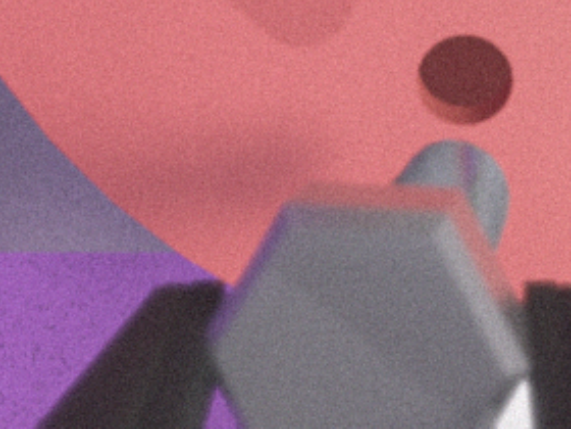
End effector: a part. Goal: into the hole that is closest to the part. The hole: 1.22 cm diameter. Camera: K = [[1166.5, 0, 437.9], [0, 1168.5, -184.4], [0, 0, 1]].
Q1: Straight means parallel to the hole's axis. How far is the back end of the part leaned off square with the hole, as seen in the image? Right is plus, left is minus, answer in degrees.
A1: -7°

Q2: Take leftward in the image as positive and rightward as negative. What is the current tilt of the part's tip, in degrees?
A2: -7°

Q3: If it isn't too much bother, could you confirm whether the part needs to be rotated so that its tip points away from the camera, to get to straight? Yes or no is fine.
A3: No

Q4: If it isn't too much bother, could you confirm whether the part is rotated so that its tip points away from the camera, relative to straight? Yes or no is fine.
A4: Yes

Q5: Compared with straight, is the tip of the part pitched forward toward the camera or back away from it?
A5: The tip is pitched back away from the camera.

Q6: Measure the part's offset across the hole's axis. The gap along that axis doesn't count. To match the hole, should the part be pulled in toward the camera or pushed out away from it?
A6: Pulled in

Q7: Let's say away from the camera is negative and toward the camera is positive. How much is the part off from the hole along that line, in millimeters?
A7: -1.2 mm

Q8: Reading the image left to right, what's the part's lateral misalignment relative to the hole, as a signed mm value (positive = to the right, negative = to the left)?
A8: -1.6 mm
